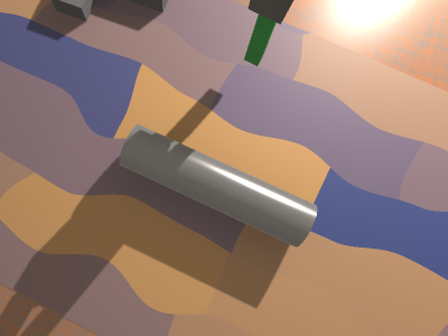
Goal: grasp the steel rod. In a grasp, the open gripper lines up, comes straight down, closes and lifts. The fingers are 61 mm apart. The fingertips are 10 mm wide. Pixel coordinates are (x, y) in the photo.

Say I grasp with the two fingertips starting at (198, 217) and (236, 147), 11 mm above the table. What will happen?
It's held firmly, and lifts cleanly.
